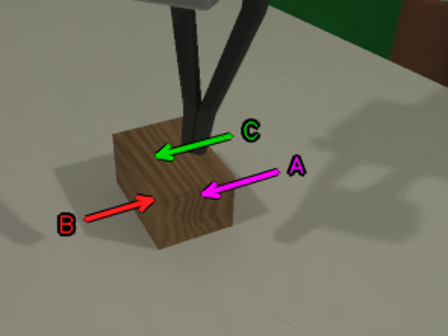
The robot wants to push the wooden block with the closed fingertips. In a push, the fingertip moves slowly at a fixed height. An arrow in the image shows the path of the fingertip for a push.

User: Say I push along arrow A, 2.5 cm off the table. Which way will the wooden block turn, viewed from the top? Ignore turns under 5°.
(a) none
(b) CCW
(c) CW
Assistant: c
